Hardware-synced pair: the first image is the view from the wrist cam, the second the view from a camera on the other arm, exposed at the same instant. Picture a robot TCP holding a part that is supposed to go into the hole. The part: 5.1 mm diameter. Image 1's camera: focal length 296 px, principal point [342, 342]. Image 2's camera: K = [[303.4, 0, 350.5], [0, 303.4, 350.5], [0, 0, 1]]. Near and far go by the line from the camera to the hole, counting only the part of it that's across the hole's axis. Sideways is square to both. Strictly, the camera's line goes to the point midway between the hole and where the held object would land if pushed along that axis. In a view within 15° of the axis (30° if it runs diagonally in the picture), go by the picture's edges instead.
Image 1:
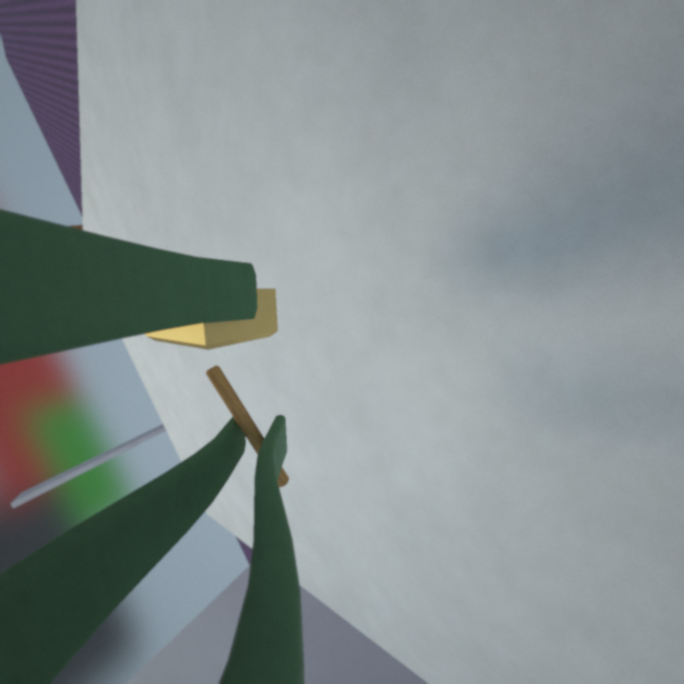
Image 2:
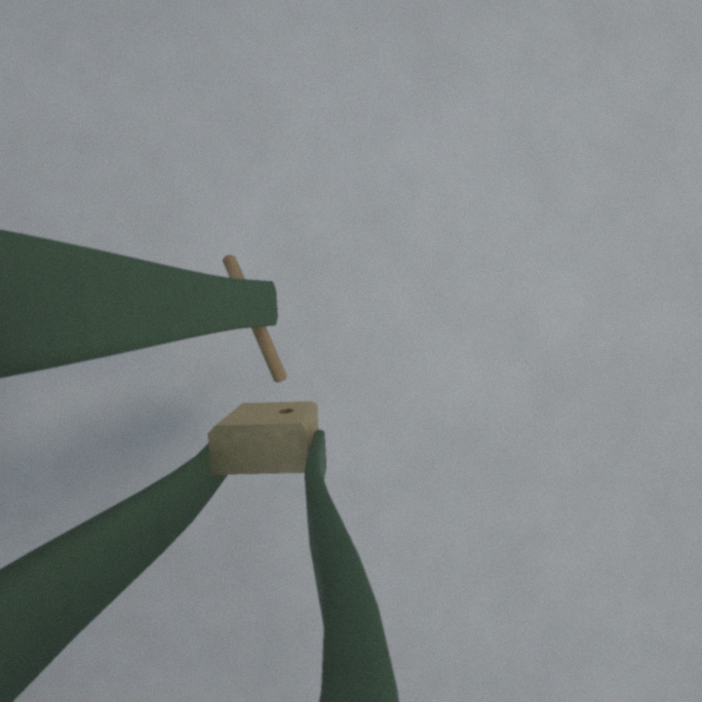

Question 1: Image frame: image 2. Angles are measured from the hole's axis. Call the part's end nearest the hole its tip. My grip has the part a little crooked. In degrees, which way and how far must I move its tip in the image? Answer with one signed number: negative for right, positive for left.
19°

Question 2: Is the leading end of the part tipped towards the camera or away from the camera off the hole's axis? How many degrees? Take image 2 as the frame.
towards, 20°

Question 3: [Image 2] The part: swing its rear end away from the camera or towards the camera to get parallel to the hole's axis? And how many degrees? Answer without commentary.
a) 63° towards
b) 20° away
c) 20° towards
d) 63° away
c
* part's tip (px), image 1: [211, 367]
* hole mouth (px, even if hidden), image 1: [203, 337]
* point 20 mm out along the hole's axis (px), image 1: [209, 392]
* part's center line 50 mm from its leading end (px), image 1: [283, 481]
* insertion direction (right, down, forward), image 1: [-0.01, -0.98, -0.19]
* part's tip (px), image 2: [281, 380]
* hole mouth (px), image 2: [286, 411]
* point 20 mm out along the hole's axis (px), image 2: [282, 355]
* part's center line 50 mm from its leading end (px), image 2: [229, 259]
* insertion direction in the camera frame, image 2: [0.03, 0.99, 0.14]
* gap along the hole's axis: 11 mm
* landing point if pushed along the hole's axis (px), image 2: [283, 410]
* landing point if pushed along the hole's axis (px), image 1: [208, 337]

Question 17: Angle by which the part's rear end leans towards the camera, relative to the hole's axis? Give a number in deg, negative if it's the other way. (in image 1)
13

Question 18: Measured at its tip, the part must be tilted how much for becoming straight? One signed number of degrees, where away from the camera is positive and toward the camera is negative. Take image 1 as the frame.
-13°
